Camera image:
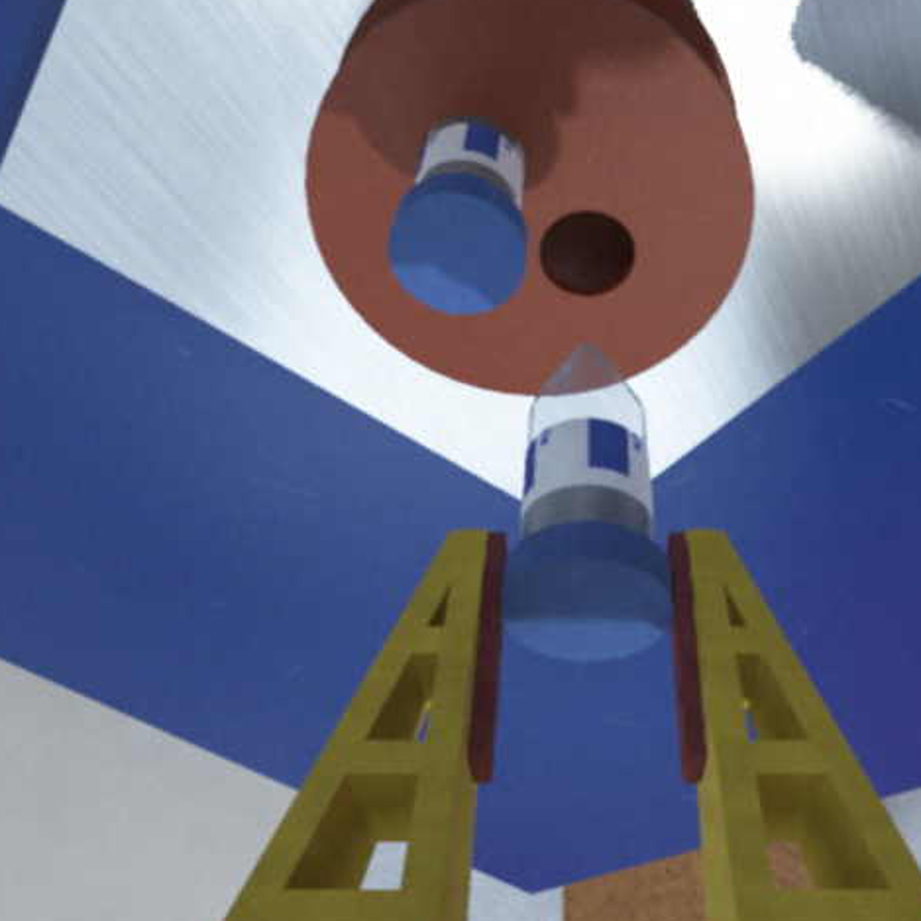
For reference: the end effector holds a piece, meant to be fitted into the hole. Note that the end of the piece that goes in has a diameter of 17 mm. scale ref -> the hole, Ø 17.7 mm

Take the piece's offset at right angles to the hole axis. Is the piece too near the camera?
Yes
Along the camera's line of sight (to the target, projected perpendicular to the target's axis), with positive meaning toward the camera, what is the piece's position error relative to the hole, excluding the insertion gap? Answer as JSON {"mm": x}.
{"mm": 3.8}
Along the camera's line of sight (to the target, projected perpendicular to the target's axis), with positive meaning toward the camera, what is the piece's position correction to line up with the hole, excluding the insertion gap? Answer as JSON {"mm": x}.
{"mm": -3.8}
